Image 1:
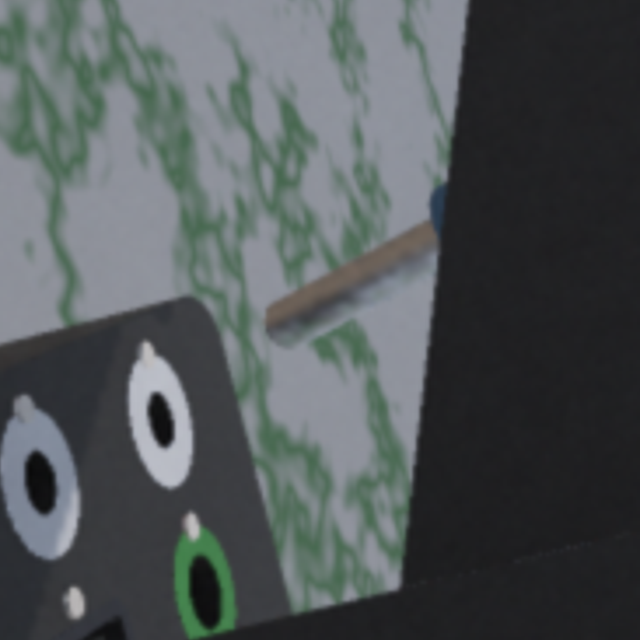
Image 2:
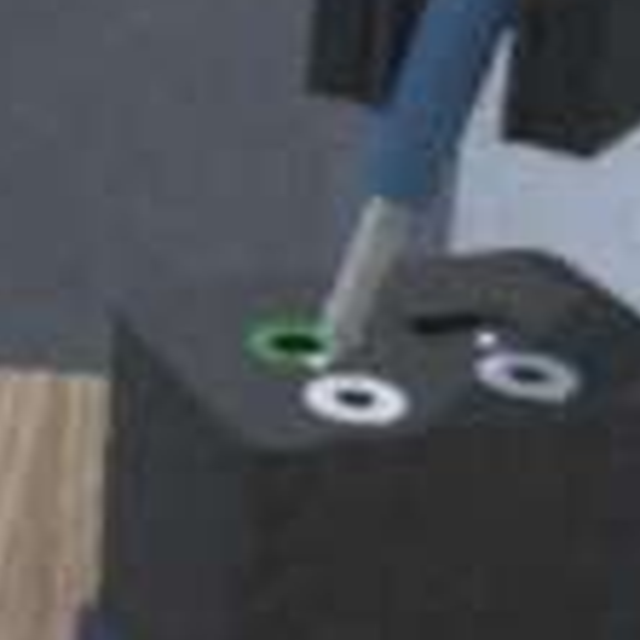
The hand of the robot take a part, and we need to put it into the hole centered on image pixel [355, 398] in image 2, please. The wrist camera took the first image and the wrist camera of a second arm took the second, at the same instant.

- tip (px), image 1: [276, 329]
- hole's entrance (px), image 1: [160, 420]
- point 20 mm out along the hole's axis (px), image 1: [403, 359]
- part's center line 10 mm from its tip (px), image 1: [377, 275]
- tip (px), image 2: [335, 341]
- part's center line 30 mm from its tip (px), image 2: [441, 80]
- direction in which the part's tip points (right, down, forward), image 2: [-0.26, 0.85, 0.45]
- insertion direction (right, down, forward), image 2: [-0.04, 0.95, 0.32]
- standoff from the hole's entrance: 8.8 mm
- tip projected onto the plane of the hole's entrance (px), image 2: [328, 422]
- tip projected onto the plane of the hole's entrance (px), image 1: [174, 356]
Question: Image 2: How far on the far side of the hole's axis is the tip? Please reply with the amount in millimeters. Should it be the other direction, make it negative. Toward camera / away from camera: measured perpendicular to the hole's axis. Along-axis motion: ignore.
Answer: -6.1
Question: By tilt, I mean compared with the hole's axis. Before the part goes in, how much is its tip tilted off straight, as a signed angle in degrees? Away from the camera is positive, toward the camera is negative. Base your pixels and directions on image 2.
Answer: +6°
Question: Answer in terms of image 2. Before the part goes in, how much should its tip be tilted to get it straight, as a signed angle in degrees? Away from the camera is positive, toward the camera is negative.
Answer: -6°
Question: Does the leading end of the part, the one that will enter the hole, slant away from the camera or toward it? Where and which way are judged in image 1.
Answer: away
